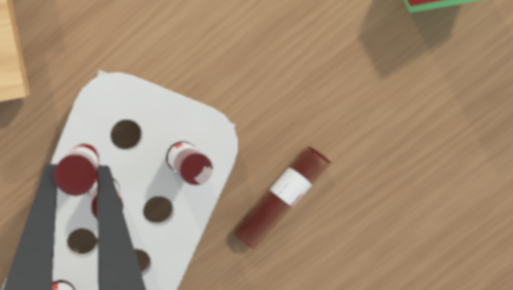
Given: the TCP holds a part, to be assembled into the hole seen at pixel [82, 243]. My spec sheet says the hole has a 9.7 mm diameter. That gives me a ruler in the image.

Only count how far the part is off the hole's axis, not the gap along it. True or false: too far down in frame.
False
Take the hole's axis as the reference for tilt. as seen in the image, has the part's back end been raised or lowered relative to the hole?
it's been raised.
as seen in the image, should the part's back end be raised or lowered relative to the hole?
it should be lowered.
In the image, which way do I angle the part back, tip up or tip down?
Tip up
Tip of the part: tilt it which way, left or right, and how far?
3° to the left
